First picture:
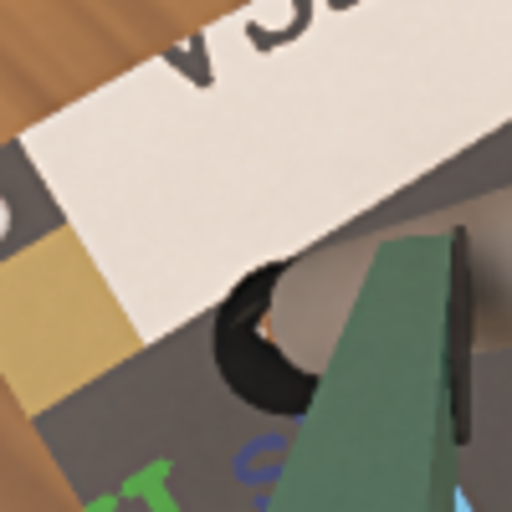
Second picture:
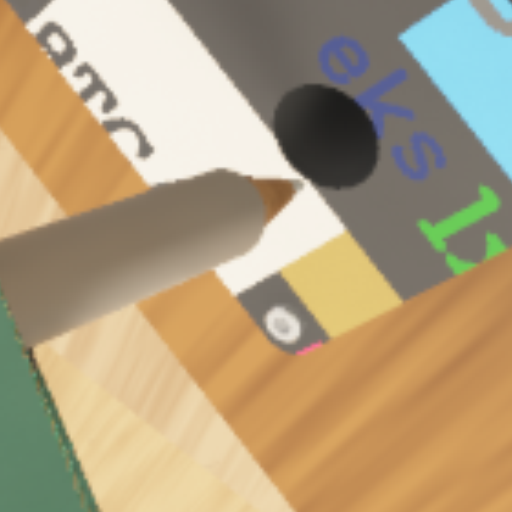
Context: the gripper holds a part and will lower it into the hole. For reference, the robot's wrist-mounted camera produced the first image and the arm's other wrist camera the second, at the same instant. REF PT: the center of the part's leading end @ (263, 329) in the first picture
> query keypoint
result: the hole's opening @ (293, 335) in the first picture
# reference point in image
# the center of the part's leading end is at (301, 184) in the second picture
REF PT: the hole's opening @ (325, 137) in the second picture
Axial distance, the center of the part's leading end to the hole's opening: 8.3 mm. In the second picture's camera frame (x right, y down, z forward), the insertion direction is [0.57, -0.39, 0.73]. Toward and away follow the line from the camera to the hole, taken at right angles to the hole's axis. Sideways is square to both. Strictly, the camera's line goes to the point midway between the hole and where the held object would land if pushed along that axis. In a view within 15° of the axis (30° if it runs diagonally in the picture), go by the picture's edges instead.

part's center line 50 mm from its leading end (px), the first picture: (461, 280)
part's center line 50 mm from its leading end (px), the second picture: (81, 268)
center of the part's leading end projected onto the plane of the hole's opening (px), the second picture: (329, 156)
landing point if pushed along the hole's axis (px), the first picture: (263, 337)

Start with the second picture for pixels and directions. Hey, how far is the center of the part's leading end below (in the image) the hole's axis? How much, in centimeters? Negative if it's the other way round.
+0.23

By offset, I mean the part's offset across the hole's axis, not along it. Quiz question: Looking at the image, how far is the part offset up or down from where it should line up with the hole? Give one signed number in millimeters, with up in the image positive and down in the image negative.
-2.3 mm

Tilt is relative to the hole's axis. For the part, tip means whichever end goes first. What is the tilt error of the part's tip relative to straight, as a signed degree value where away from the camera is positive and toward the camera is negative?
+12.5°

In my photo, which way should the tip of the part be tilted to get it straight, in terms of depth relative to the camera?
Toward the camera

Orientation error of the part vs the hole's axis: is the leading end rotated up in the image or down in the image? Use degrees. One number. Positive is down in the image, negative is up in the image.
+11.3

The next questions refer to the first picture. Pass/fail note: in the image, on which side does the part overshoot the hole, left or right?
Left

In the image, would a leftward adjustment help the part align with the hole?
No

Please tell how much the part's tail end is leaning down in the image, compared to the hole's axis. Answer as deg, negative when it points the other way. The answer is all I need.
+1.0
